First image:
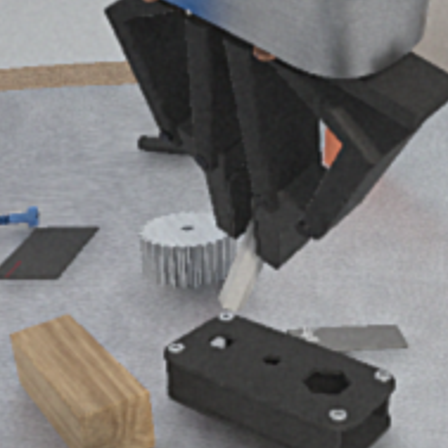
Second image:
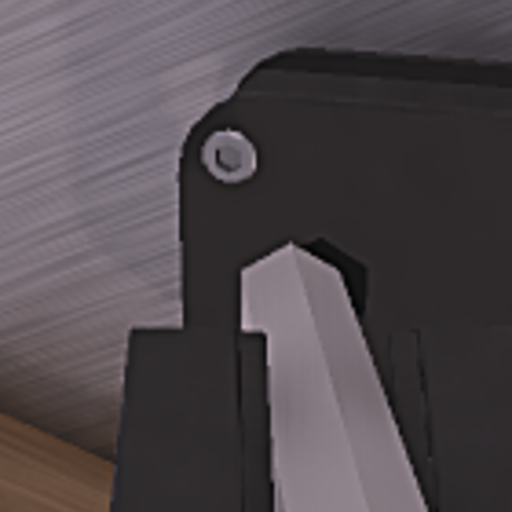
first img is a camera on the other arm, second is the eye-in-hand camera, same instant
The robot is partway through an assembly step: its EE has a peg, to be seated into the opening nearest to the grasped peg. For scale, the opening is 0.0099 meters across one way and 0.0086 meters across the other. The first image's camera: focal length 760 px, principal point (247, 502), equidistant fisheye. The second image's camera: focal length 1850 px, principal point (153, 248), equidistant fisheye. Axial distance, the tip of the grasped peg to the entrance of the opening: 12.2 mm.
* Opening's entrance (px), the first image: (222, 340)
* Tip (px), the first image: (230, 304)
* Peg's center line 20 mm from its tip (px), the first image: (251, 257)
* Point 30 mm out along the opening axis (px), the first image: (219, 261)
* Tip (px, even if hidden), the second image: (289, 295)
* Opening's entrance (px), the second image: (321, 287)
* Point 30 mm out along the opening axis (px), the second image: (220, 435)
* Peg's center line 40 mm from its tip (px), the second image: (333, 465)
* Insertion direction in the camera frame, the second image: [0.34, -0.36, 0.87]
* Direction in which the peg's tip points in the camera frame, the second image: [0.00, -0.25, 0.97]
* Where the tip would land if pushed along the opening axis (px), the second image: (326, 243)
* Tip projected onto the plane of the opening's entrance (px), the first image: (231, 335)

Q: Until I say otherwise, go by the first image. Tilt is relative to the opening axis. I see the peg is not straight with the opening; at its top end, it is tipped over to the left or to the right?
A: It is tipped to the right.

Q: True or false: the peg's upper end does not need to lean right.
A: true

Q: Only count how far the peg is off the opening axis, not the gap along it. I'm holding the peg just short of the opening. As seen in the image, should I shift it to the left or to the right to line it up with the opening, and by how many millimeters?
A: To the left, 3.2 mm

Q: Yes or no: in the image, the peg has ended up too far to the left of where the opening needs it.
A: No

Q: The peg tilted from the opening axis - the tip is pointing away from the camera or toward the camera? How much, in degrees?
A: Away, 7 degrees

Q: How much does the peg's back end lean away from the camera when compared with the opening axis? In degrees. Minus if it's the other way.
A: -7

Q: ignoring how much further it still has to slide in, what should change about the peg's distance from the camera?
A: make it closer

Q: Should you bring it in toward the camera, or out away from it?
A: In toward the camera

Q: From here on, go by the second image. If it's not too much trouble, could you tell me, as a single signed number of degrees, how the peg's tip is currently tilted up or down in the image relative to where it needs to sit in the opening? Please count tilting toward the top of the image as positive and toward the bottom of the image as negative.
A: -8°
